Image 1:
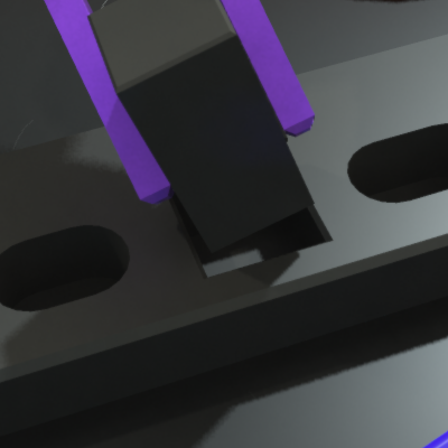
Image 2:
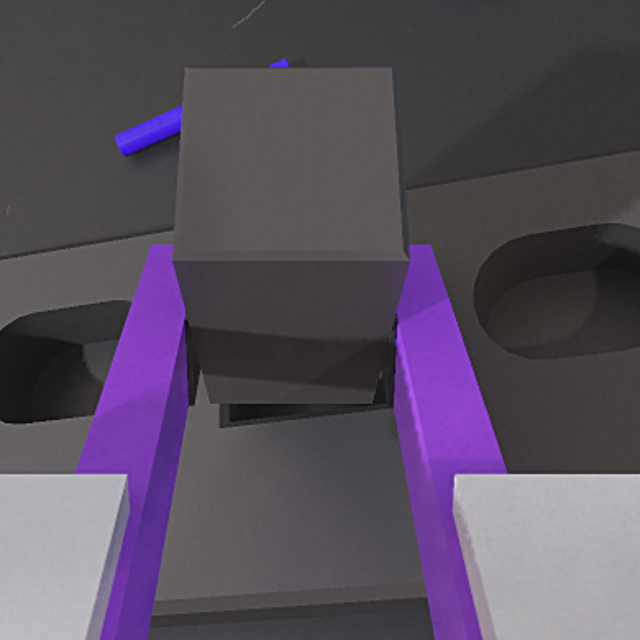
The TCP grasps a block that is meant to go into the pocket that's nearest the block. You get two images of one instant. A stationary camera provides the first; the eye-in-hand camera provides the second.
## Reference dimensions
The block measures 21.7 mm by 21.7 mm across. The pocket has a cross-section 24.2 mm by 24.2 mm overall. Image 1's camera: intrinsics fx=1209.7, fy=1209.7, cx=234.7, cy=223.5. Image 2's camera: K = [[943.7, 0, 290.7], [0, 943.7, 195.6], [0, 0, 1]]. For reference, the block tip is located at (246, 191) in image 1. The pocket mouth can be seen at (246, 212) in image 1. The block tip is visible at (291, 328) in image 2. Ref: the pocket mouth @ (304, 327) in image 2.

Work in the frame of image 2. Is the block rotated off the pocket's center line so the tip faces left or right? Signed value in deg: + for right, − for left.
-17
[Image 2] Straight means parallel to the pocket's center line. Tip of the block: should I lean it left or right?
Right.
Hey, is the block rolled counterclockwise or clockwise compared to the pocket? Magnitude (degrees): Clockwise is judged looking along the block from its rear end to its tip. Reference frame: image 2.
2° clockwise
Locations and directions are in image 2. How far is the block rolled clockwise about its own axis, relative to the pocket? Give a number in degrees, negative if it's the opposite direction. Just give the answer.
+2
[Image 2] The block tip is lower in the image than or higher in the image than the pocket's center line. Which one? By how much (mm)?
1.5 mm lower
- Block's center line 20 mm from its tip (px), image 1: (212, 126)
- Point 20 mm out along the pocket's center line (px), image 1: (241, 139)
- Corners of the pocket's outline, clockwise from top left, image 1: (169, 188), (281, 157), (326, 238), (207, 273)
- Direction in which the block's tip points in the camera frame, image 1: [0.32, 0.58, 0.75]
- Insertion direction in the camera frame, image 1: [0.05, 0.68, 0.73]
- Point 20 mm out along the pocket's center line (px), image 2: (261, 273)
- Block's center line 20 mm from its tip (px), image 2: (291, 270)
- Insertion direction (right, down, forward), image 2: [0.29, 0.46, 0.84]
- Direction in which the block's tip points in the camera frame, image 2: [0.00, 0.48, 0.88]
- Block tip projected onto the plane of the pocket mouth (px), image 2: (299, 338)
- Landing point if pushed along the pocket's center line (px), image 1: (247, 206)
